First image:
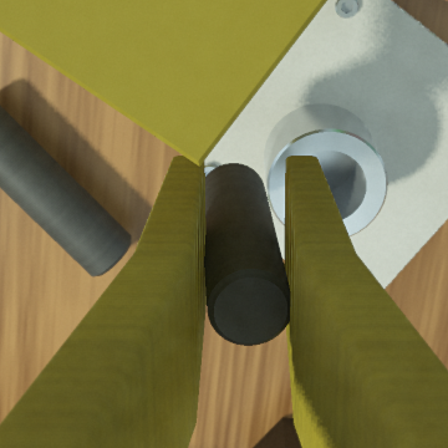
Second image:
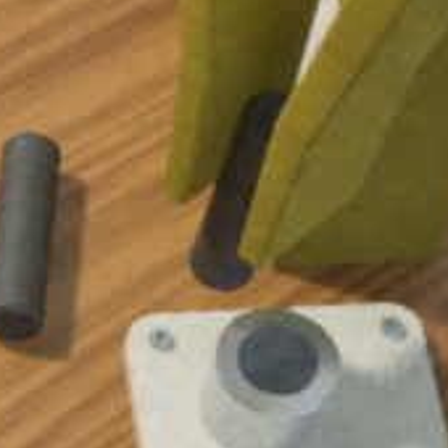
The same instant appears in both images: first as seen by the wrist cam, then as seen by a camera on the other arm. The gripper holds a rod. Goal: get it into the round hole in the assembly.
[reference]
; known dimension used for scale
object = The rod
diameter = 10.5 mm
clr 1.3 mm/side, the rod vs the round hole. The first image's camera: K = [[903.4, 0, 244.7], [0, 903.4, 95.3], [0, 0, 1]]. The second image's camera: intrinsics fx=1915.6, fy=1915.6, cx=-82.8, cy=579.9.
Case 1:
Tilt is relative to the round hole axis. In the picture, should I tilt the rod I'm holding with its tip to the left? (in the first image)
No

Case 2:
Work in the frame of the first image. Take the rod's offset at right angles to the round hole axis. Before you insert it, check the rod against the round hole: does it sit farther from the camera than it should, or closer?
Closer

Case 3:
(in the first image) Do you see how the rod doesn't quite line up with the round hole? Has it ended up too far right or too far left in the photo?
It's ended up too far left.

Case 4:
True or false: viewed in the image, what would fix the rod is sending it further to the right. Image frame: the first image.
True

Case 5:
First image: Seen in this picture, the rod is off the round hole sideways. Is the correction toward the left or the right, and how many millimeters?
Toward the right, 16 mm
